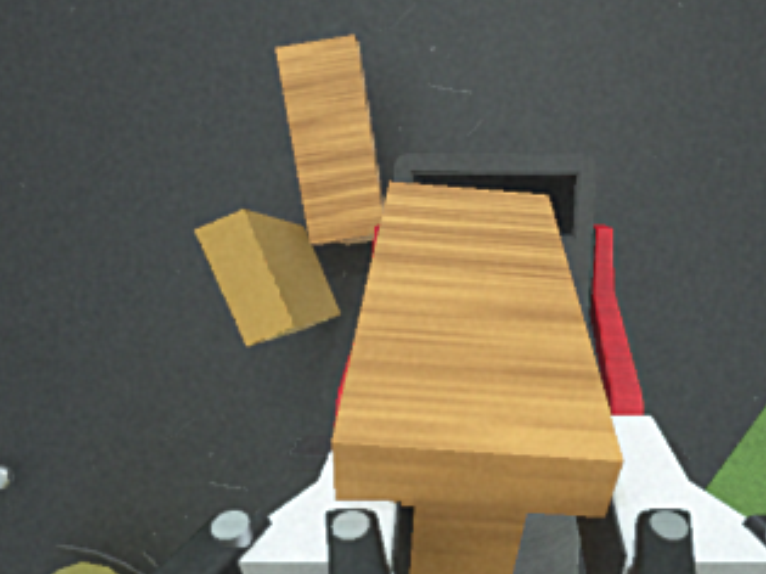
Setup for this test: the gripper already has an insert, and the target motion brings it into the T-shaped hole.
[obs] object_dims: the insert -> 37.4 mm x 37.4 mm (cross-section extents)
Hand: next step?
Swing the insert's tail end 22° up in the image, pivoting on its tip. Twist it 5° counterclockwise, as seen from its tail end. Shift the insert 0.008 m right. Then guide it straight in.
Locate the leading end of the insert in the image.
(462, 261)
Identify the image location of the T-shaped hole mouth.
(493, 258)
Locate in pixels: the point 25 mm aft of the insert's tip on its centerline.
(462, 312)
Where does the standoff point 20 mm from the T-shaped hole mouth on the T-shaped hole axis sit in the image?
(495, 265)
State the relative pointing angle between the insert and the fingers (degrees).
0°
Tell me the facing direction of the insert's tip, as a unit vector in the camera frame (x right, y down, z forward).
[0.00, -0.63, 0.78]
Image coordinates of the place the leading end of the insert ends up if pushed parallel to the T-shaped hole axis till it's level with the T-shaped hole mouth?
(462, 258)
